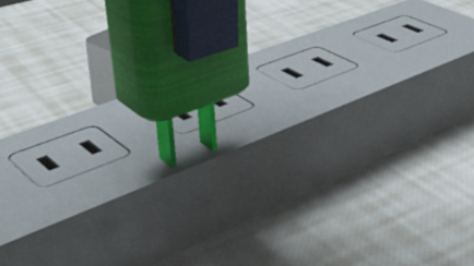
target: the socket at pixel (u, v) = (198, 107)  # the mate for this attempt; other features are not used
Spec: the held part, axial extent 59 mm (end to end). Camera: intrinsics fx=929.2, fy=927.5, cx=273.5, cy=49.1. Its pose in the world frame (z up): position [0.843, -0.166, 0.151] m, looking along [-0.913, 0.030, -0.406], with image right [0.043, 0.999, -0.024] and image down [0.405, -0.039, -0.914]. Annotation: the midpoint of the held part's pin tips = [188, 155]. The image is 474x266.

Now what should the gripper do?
Shift the held part 4 mm right and 30 mm to the far side. Then guide it straight in.
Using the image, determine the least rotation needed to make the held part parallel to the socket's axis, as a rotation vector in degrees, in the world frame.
[-1, 0, 0]
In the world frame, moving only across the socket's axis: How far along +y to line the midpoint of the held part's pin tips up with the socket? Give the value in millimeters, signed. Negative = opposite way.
2
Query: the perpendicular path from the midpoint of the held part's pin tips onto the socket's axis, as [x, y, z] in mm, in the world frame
[-30.1, 1.6, 0.0]
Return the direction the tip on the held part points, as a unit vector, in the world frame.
[-0.01, 0.01, -1.00]
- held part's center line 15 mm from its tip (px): [184, 105]
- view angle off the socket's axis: 62.7°
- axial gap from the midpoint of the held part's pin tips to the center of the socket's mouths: 1 mm
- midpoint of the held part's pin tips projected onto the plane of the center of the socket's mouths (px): [189, 159]
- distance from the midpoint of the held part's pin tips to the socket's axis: 30 mm
